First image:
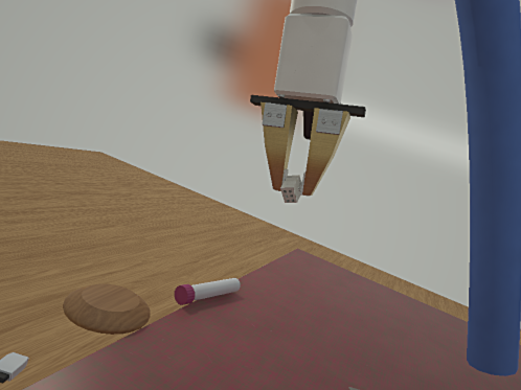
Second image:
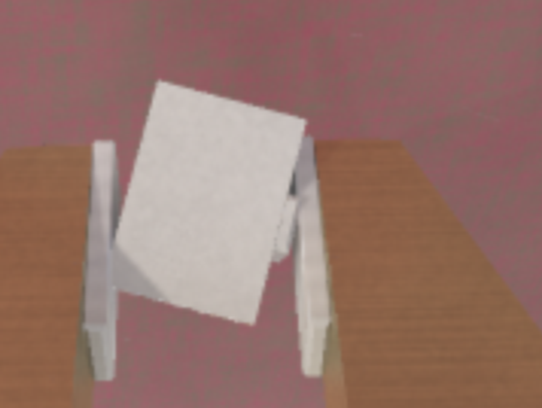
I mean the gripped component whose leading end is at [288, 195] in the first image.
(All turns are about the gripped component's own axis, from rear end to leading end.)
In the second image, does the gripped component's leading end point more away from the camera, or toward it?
away
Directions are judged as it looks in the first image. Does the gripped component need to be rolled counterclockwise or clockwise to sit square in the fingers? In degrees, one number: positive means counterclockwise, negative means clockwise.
-16
